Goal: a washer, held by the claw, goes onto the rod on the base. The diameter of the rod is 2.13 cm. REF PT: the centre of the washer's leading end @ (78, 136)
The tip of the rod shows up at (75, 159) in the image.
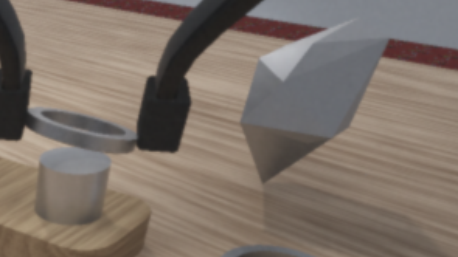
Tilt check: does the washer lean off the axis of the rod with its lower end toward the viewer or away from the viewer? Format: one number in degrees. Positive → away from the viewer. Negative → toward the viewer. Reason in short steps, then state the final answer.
Lower end at (78, 136)
10 mm back along its center line: (89, 101)
If it were straight, that would be at (83, 101)
The difference has a component of 1.9 px away from the viewer
At about 1.12 px/mm, that's 1.9 / 1.12 = 1.7 mm
Its back end leans asin(1.7 / 10) = 10° that way, so its lower end points toward the viewer
Answer: -10
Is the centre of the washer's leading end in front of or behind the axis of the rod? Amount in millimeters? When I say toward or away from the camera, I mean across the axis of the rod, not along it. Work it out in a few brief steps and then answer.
Lower end at (78, 136), rod at (75, 159)
Gap along the axis ≈ 7.9 mm
Pushed straight on, it lands at (74, 162)
Its miss has a component of 2.7 px toward the viewer
Scale that way ≈ 1.29 px/mm
Offset = 2.7 / 1.29 = 2.1 mm
Answer: In front, 2.1 mm
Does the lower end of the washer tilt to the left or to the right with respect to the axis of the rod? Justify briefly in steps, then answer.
Lower end at (78, 136)
10 mm back along its center line: (89, 101)
If it were straight, that would be at (83, 101)
The difference has a component of 6.5 px to the right
At about 3.64 px/mm, that's 6.5 / 3.64 = 1.8 mm
Its back end leans asin(1.8 / 10) = 10° that way, so its lower end points to the left
Answer: Left
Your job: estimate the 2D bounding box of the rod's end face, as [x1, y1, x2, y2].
[39, 146, 111, 174]
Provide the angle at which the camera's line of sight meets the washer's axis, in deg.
80 degrees
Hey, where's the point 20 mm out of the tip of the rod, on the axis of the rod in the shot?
(84, 91)
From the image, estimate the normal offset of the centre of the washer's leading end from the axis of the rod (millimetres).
2.1 mm
